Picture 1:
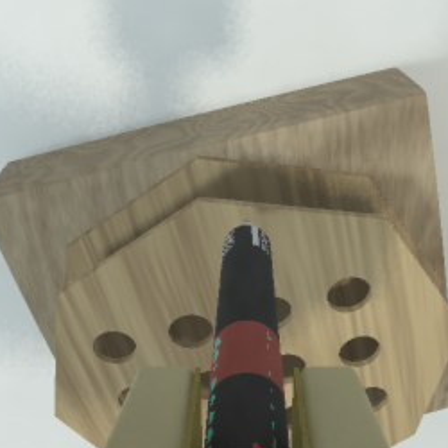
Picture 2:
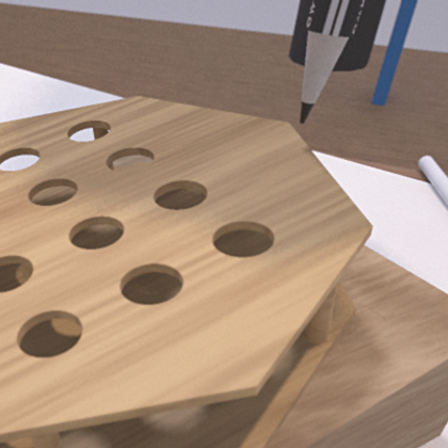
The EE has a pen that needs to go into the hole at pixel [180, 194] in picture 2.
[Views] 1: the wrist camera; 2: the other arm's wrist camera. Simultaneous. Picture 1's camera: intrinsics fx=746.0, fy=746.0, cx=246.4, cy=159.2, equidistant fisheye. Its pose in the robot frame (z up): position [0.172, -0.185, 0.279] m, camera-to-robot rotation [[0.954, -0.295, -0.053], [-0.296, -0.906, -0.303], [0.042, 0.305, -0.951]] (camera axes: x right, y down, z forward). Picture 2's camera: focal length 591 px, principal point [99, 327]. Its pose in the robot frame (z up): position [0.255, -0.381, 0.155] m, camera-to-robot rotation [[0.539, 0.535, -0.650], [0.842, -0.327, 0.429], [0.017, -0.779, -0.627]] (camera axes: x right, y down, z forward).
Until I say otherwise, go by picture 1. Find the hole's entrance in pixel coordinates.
[269, 314]
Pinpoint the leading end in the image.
[246, 221]
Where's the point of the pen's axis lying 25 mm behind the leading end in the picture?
[246, 253]
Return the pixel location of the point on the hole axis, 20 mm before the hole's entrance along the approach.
[277, 361]
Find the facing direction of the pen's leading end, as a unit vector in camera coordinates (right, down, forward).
[0.00, -0.20, 0.98]
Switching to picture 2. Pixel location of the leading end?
[301, 123]
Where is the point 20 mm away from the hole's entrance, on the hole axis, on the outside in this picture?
[175, 116]
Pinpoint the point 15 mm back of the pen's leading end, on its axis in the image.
[320, 59]
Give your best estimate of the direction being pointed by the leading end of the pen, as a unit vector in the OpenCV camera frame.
[-0.11, 0.82, 0.57]
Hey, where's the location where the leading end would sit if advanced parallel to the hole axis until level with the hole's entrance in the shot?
[299, 143]
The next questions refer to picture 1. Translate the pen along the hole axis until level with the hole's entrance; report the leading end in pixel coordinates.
[245, 210]
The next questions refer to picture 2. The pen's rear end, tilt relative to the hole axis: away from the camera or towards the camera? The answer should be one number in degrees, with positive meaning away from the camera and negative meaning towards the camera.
12
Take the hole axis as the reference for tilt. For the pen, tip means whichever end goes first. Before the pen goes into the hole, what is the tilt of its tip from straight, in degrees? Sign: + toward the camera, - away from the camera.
+12°
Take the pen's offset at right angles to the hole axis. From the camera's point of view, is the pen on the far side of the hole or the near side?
The far side
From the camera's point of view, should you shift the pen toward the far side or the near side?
The near side
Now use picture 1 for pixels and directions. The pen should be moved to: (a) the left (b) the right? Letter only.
b
